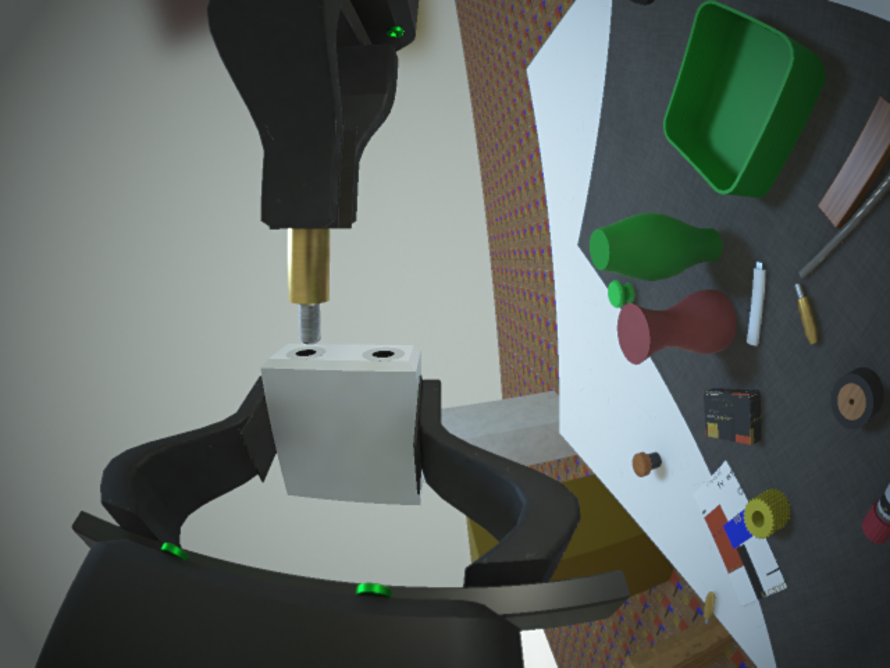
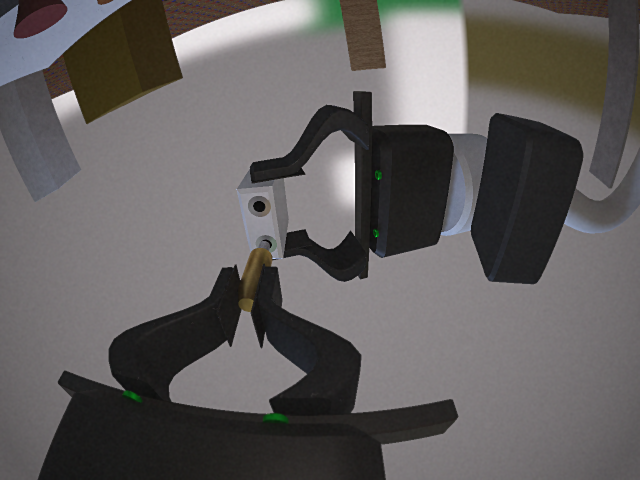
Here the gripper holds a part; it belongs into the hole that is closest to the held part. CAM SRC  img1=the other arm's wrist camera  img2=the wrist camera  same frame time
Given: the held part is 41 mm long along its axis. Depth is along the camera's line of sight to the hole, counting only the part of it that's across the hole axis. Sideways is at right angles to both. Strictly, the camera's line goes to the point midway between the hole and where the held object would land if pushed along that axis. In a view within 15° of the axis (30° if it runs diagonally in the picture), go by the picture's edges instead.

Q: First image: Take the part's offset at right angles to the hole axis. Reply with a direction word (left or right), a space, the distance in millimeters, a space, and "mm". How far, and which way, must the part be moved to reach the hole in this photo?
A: left 1.5 mm
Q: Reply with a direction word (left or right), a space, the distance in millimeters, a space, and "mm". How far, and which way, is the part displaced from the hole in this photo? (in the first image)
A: right 1.5 mm
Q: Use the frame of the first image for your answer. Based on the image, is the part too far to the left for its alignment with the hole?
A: No
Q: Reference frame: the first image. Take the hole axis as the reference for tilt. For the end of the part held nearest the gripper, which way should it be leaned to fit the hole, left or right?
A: left
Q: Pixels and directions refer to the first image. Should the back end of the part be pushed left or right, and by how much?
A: Left, 3°
